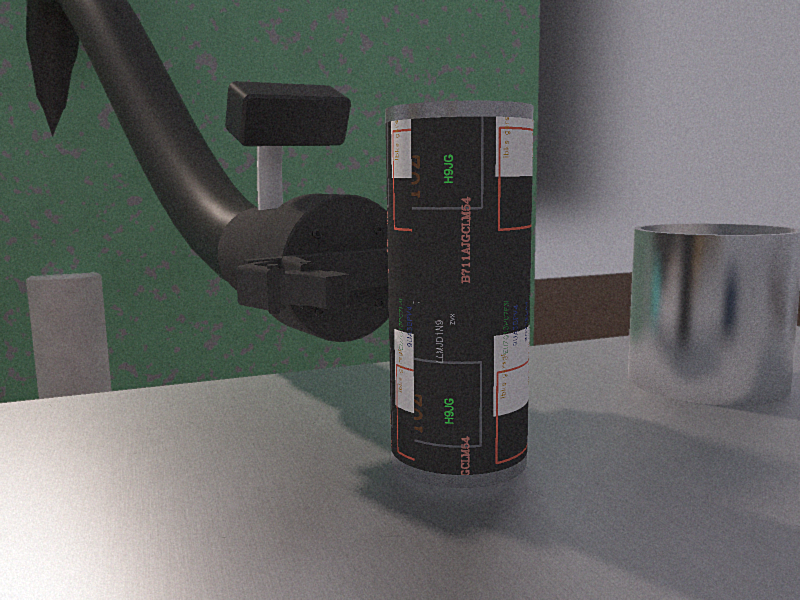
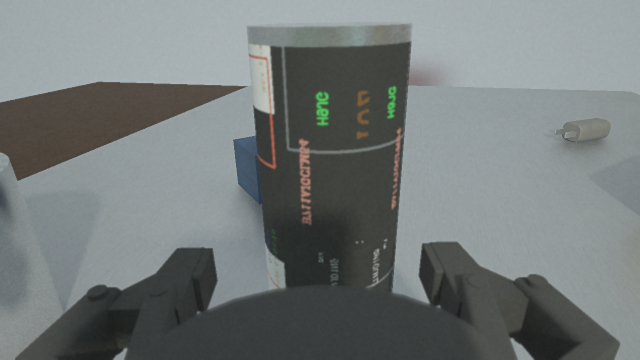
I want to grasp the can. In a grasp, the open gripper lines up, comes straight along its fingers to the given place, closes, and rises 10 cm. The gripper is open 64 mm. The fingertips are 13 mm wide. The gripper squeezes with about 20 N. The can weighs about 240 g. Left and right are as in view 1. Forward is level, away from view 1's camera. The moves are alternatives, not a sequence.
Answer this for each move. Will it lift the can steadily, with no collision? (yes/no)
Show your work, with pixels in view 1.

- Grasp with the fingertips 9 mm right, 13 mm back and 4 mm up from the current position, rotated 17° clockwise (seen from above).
Open fingertips: (362, 281) and (510, 272)
Their height above the table: 70 mm
Way in: clear.
The fingers overlap it by 7 mm from their tips.
They meet a corner or a slope.
That's too steep for friction to hold.
Answer: no

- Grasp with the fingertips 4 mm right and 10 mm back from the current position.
Open fingertips: (358, 294) and (484, 278)
Their height above the table: 66 mm
Way in: clear.
The fingers overlap it by 3 mm from their tips.
They meet a corner or a slope.
That's too steep for friction to hold.
Answer: no
